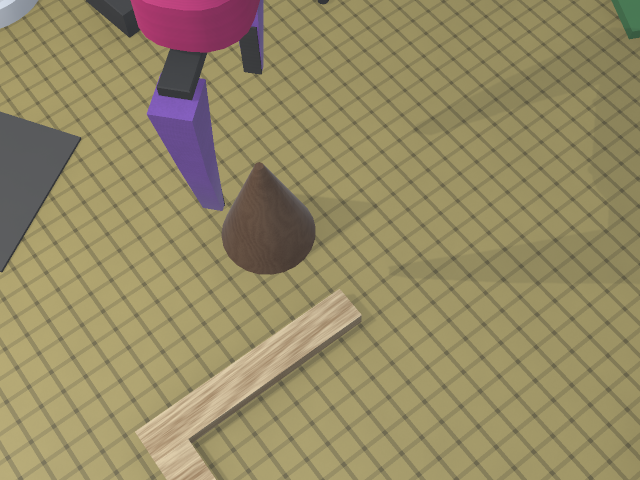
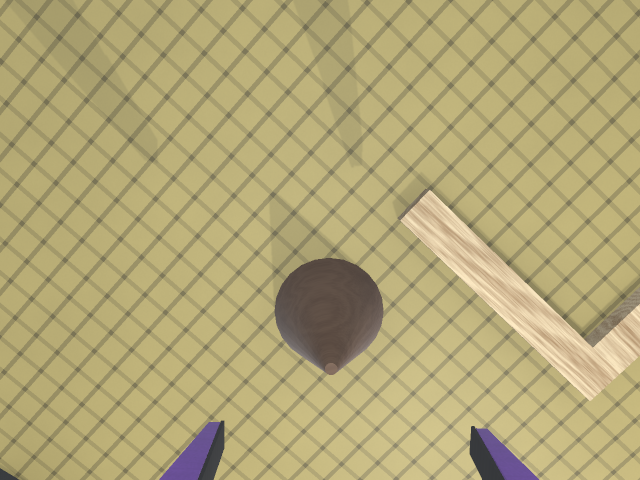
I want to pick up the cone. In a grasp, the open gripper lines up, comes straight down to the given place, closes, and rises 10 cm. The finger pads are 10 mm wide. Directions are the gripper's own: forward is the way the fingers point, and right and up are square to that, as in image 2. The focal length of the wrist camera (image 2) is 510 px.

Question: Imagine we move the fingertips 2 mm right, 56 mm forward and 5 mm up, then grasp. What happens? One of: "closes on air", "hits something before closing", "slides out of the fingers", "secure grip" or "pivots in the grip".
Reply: secure grip

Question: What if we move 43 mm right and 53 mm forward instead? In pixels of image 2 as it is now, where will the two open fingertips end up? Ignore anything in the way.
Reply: (345, 371) and (533, 376)

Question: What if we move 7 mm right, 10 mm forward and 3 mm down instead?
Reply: (250, 427) and (482, 432)

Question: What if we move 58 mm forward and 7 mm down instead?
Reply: (249, 379) and (432, 383)
